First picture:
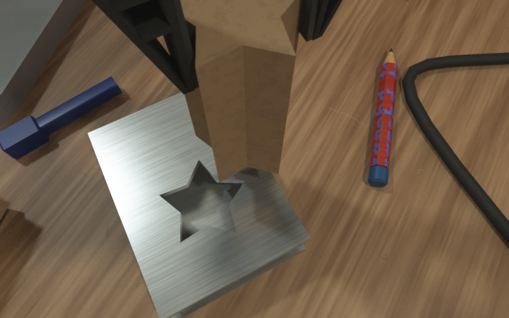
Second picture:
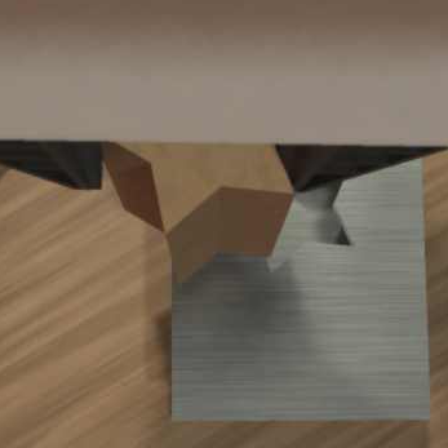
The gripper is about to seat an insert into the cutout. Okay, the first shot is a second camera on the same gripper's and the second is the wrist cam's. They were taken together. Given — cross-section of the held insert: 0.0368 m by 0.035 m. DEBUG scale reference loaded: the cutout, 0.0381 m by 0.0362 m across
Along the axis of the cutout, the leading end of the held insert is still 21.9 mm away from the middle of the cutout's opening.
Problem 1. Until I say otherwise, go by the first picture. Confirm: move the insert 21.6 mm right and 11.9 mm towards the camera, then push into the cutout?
Not yet. That move goes the wrong way. Shift the insert 21.6 mm left and 11.9 mm towards the camera. Then slide it straight in.
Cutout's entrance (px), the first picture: [203, 201]
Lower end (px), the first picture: [243, 142]
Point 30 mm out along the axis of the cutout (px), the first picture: [192, 174]
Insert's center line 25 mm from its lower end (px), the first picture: [241, 107]
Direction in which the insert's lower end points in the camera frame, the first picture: [0.00, 0.44, 0.90]
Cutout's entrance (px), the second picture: [292, 202]
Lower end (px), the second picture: [205, 210]
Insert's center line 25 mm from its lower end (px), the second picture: [204, 185]
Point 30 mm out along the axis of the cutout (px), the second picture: [307, 174]
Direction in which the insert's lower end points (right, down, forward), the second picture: [0.01, 0.13, 0.99]
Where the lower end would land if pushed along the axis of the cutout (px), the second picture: [203, 227]
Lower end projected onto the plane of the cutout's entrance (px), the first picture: [245, 164]

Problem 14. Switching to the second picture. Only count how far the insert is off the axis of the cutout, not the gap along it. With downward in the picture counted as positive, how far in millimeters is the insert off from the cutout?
+6.8 mm

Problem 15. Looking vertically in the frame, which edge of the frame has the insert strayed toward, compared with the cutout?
The bottom edge

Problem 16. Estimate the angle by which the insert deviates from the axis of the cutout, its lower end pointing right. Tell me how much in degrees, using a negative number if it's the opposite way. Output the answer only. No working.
1
